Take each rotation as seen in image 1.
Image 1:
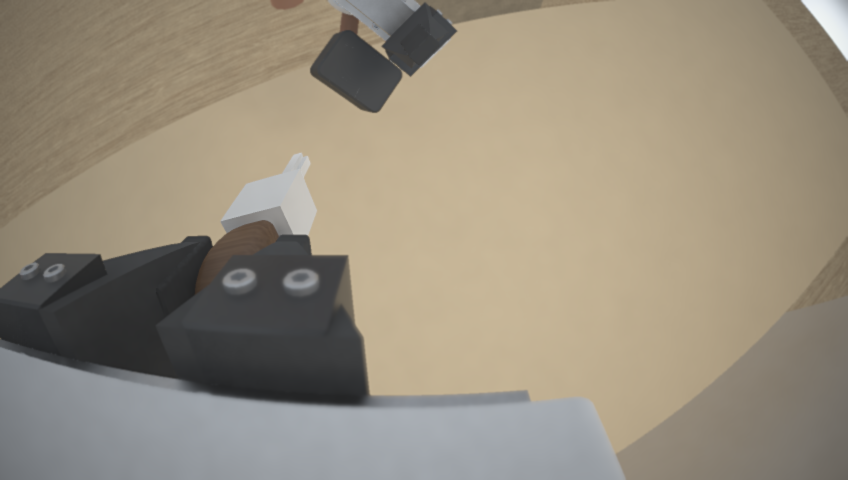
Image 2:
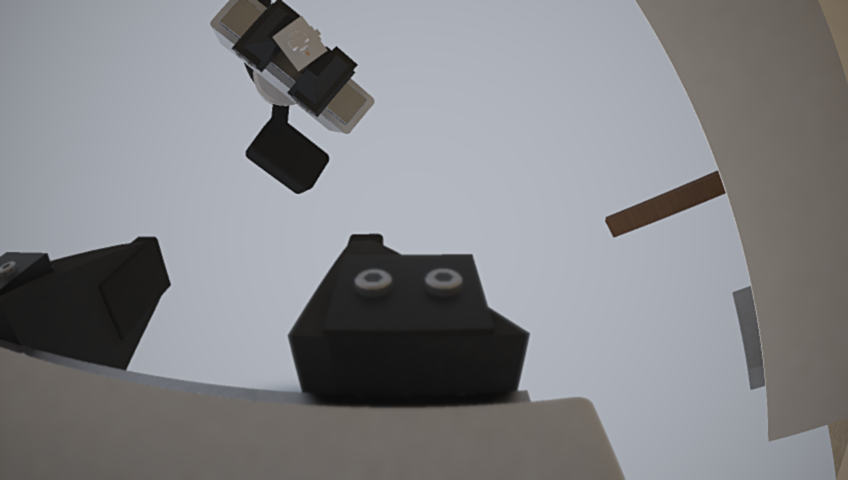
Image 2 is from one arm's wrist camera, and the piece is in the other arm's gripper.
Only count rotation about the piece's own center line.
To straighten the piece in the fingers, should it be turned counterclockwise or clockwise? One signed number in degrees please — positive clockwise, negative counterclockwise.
13
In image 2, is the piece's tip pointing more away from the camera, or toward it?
toward
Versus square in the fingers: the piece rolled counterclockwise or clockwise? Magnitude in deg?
13 degrees counterclockwise
